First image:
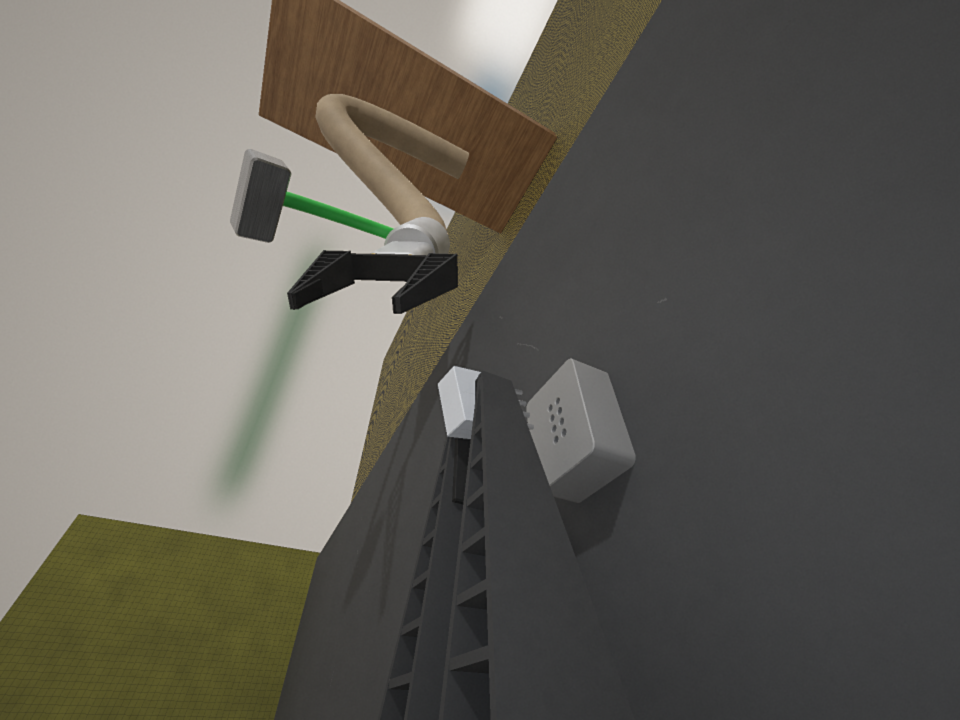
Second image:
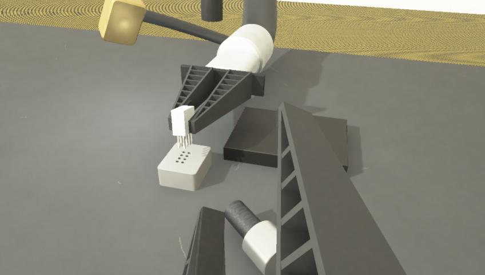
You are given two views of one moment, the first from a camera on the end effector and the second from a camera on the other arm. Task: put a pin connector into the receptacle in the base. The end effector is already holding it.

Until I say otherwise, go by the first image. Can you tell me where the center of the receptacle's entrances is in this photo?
(556, 420)
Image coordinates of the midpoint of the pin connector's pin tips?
(522, 412)
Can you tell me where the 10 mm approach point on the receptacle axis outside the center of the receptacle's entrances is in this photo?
(534, 412)
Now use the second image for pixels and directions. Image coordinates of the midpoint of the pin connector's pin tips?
(185, 145)
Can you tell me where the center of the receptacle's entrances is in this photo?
(183, 157)
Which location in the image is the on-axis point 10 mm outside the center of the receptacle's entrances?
(182, 147)
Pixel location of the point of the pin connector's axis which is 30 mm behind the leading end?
(183, 111)
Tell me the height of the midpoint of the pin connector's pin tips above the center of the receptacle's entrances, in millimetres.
13.3 mm
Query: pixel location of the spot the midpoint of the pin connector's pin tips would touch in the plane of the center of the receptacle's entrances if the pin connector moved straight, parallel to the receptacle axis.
(186, 158)
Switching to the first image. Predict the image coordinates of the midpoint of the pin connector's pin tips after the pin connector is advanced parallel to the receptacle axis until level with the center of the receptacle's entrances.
(551, 422)
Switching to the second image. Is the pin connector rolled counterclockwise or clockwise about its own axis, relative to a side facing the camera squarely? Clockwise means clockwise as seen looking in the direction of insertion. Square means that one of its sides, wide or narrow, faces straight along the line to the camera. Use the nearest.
clockwise
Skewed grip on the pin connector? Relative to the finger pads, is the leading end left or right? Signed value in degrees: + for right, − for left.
+7
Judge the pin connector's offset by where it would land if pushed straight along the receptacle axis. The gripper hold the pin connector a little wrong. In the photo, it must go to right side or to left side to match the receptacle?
Left side
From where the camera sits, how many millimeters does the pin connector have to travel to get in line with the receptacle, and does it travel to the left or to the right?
2.6 mm, to the left
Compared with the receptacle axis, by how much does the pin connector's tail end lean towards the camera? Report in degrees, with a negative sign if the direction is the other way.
-16
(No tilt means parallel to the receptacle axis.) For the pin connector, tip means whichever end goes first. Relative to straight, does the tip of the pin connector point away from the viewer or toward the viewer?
toward
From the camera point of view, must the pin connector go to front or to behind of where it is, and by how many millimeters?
To behind, 2.6 mm
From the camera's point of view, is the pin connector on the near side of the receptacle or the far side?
The near side.
